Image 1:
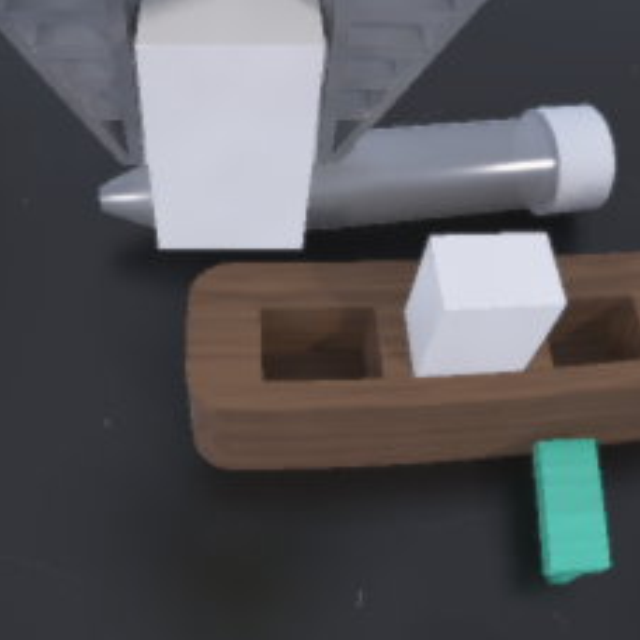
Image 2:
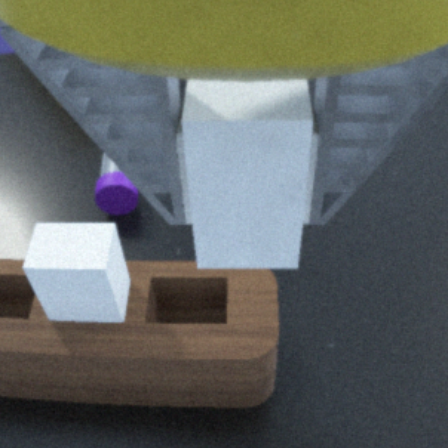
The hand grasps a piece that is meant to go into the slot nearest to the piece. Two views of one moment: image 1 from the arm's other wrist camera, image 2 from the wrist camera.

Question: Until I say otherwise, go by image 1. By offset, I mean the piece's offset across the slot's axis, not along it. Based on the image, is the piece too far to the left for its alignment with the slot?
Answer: Yes
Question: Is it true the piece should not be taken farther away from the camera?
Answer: Yes
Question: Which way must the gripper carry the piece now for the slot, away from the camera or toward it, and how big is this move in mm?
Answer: Toward the camera, 3.9 mm.
